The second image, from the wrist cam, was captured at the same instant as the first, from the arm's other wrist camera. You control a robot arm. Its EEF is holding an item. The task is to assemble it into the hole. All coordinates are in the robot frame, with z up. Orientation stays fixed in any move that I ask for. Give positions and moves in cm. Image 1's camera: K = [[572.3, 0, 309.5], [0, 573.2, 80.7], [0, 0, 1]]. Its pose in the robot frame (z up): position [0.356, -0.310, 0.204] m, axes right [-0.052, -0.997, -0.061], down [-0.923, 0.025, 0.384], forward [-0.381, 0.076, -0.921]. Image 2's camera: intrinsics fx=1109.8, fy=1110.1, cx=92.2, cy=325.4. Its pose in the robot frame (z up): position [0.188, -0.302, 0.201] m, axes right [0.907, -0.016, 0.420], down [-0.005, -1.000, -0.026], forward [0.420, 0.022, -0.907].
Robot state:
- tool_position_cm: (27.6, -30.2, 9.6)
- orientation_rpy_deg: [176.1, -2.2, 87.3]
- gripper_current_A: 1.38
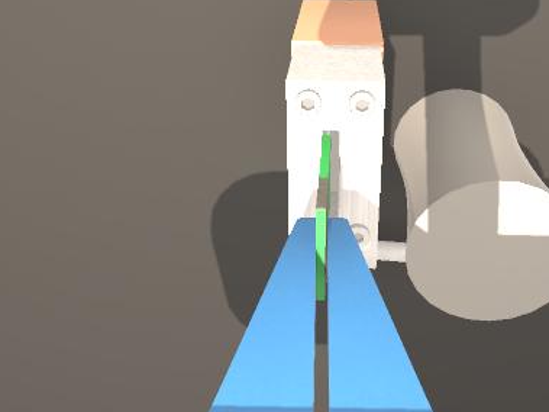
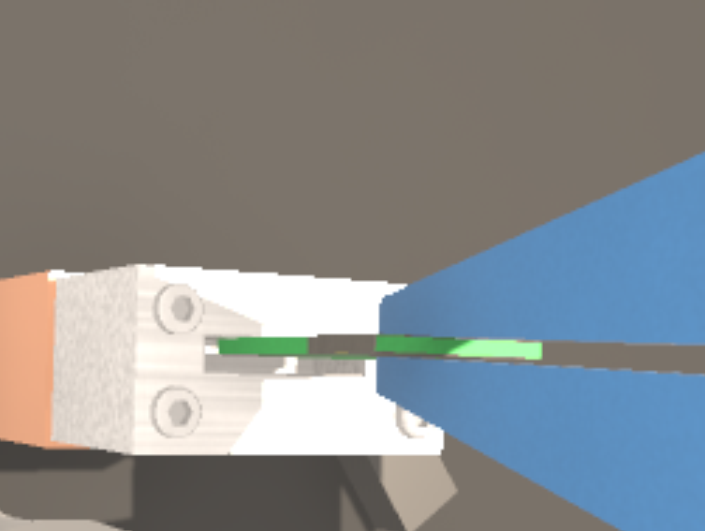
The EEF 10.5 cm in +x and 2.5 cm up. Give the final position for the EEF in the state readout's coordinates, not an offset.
(38.1, -30.2, 12.1)
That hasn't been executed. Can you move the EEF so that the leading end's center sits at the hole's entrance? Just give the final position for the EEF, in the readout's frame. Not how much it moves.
(27.6, -30.3, 9.6)
